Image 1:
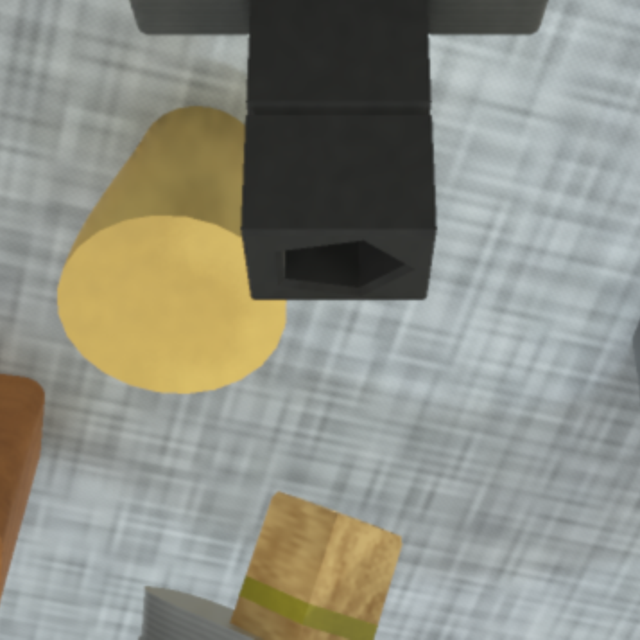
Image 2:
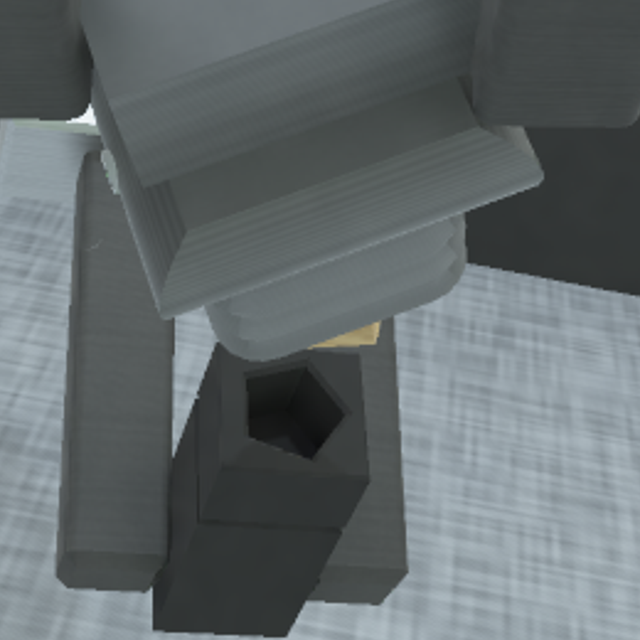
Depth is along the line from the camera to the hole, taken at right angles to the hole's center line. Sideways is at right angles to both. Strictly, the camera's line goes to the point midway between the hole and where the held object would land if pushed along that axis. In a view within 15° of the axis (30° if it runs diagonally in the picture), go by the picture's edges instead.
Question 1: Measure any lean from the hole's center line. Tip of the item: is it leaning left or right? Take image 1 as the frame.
Right.
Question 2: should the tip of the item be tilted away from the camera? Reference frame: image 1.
yes
